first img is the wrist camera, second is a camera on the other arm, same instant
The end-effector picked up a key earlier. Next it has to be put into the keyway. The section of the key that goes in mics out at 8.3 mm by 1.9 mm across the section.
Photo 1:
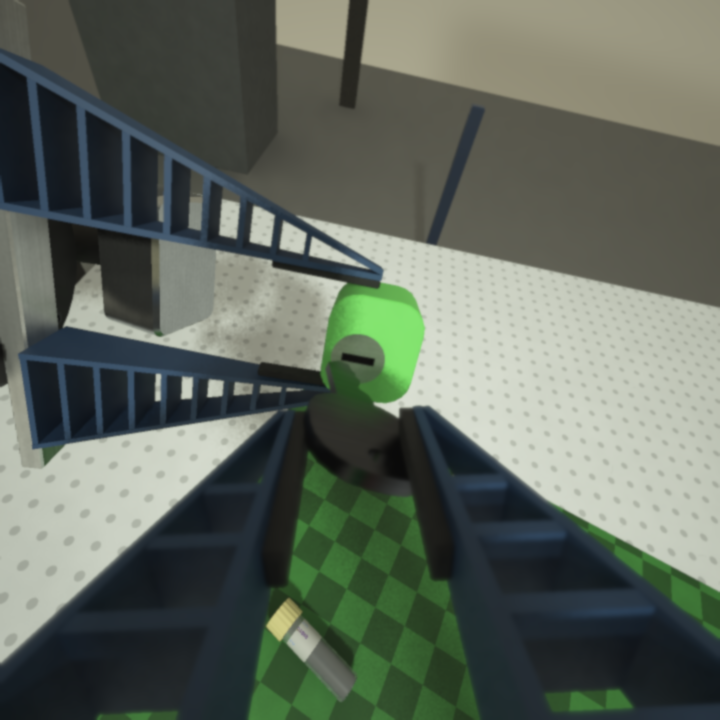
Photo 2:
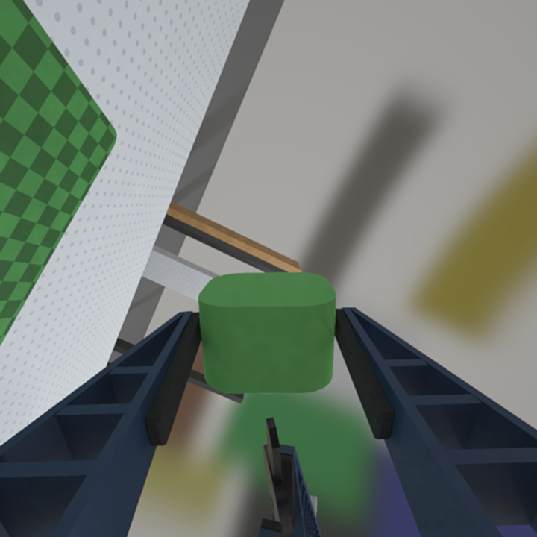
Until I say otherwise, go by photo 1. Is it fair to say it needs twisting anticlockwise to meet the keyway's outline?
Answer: Yes
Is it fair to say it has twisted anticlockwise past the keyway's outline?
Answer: No
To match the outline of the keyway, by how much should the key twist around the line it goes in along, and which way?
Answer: Anticlockwise, 14°.
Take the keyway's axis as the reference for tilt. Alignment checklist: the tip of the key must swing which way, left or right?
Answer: right
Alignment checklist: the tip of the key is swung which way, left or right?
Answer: left
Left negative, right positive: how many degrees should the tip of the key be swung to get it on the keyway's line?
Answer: 13°
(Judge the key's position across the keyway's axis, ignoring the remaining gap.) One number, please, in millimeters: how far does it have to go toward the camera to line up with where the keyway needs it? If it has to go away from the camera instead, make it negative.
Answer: -3.0 mm
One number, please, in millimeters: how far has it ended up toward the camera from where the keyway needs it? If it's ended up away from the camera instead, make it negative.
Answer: +3.0 mm
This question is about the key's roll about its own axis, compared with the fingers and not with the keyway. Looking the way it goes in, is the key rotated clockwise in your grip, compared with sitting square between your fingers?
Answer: Yes
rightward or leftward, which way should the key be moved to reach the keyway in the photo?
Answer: rightward
